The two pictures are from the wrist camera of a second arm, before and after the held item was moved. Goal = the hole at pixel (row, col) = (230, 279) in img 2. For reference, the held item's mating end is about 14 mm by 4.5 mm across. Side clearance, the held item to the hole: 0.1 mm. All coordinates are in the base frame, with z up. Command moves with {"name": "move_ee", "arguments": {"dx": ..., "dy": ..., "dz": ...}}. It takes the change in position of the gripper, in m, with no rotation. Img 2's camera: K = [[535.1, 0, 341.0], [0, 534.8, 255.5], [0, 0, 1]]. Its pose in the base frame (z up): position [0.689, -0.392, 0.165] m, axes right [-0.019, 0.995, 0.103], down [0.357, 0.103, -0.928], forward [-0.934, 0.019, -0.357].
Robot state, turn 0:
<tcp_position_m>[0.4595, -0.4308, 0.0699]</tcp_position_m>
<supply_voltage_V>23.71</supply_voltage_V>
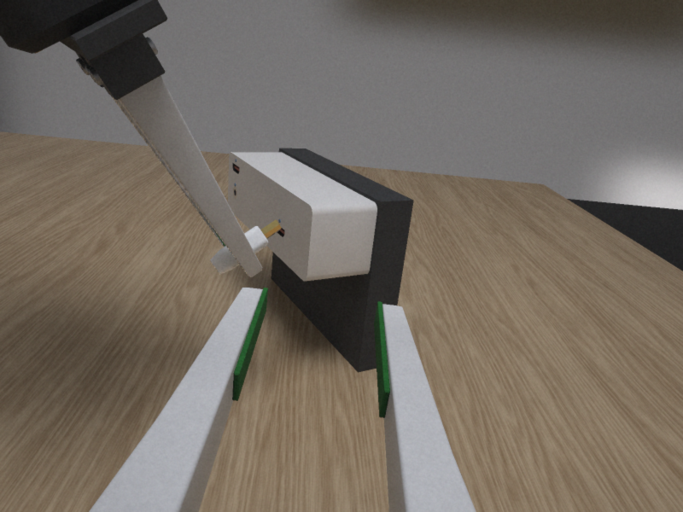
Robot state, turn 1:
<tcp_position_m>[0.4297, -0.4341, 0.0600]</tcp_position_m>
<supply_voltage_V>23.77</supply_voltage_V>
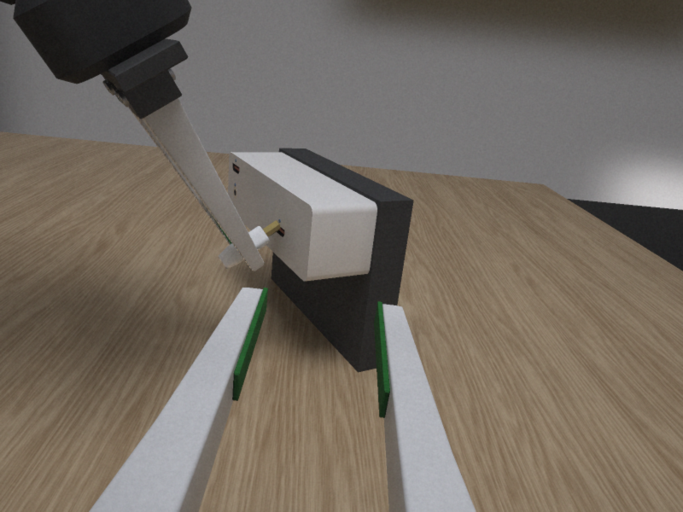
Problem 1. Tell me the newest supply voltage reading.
23.77 V

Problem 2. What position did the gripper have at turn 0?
[0.4595, -0.4308, 0.0699]
